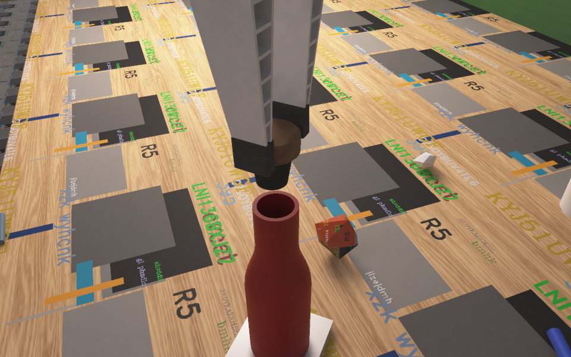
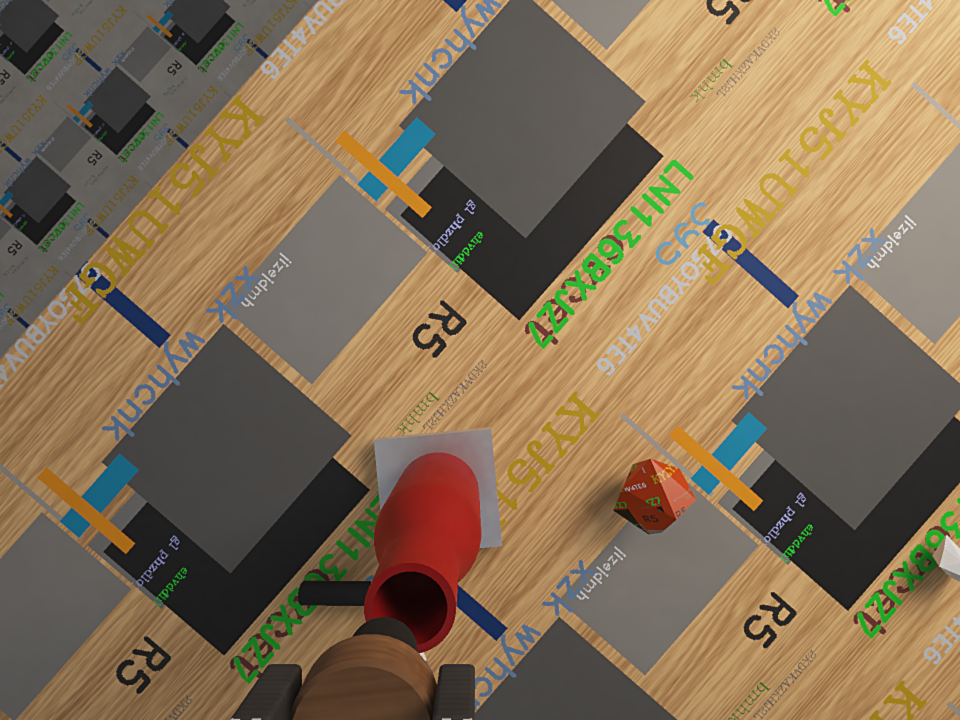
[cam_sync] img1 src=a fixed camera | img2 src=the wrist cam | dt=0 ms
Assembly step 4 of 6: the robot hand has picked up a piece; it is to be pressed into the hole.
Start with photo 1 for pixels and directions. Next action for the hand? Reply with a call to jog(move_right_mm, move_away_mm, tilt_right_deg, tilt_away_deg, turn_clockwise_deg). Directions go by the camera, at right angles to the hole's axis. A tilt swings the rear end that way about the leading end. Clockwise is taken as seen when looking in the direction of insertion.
jog(1.6, 4.2, -1, -1, 0)
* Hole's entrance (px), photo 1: (275, 205)
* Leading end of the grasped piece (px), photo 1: (271, 180)
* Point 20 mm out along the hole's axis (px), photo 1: (274, 177)
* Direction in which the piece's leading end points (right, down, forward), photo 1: [-0.01, 0.81, 0.59]
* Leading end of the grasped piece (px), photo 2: (383, 650)
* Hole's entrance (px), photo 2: (410, 608)
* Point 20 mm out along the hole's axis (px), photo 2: (401, 644)
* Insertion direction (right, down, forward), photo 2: [-0.02, -0.01, 1.00]
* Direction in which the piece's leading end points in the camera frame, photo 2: [-0.04, -0.02, 1.00]
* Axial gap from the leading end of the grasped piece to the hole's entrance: 21.3 mm
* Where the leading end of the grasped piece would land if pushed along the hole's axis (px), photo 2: (395, 611)
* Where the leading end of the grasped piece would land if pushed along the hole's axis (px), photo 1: (273, 210)
